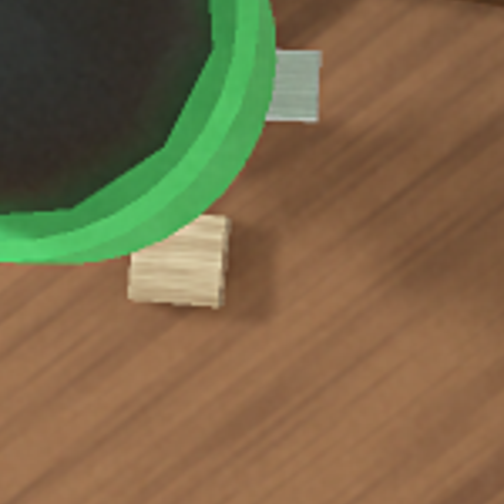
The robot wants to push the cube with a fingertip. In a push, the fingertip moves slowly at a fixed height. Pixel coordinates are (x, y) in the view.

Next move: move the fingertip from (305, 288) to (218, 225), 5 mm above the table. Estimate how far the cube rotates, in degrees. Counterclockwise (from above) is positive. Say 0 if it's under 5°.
21
